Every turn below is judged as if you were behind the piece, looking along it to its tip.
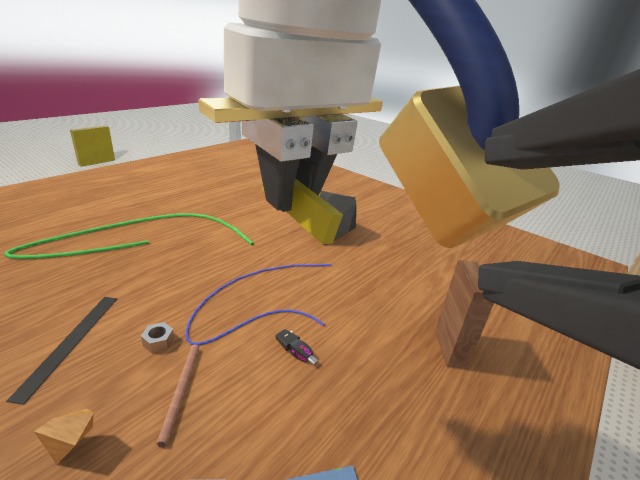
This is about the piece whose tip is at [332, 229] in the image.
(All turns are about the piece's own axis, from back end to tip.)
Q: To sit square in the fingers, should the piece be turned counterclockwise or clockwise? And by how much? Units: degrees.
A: clockwise, 12 degrees
